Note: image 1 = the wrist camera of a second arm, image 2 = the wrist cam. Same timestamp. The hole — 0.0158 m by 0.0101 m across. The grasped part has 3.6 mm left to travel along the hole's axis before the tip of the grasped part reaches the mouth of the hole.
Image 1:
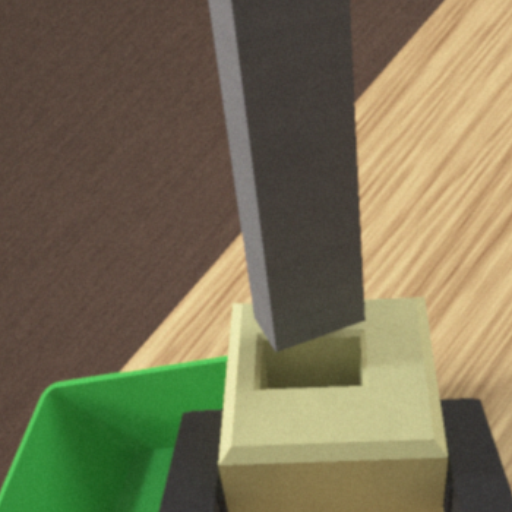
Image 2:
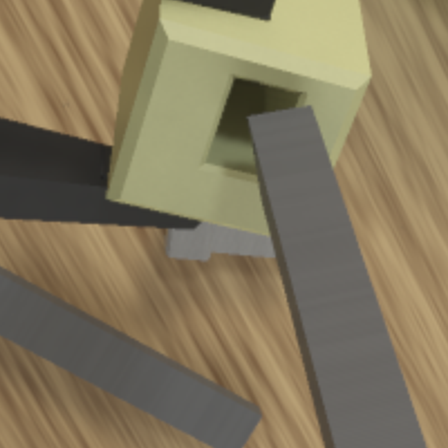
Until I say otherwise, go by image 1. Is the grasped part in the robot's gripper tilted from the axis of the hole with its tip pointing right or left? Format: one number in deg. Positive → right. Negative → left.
1.3
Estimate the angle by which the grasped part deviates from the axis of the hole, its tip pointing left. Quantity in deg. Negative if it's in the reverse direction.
-1.3
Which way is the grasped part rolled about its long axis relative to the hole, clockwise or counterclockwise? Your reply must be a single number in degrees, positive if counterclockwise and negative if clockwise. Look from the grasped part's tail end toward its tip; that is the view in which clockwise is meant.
24.4
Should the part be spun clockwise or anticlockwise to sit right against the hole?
clockwise
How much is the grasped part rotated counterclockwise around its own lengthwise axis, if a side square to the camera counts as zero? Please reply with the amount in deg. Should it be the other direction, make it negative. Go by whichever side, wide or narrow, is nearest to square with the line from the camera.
20.6
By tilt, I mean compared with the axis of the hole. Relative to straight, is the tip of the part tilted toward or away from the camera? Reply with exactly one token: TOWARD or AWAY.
TOWARD
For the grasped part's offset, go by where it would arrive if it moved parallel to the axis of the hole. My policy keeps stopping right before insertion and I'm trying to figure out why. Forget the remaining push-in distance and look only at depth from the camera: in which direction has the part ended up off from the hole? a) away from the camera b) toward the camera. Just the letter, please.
a
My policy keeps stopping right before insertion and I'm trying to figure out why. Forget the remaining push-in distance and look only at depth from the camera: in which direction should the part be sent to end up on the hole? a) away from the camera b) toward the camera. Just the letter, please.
b
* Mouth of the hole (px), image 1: [311, 358]
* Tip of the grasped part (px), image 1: [309, 319]
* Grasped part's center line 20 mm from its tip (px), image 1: [299, 212]
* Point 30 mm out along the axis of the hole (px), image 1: [301, 211]
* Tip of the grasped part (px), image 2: [285, 153]
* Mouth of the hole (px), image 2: [252, 132]
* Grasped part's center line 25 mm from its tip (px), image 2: [316, 258]
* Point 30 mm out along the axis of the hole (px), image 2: [255, 256]
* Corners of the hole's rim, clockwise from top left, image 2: [234, 79], [300, 97], [268, 181], [204, 166]
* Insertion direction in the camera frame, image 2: [-0.11, -0.60, 0.79]
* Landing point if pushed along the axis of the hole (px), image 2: [284, 139]
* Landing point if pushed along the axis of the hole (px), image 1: [310, 334]
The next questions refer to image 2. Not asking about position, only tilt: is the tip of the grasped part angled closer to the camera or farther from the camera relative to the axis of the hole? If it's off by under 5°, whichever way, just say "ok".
ok
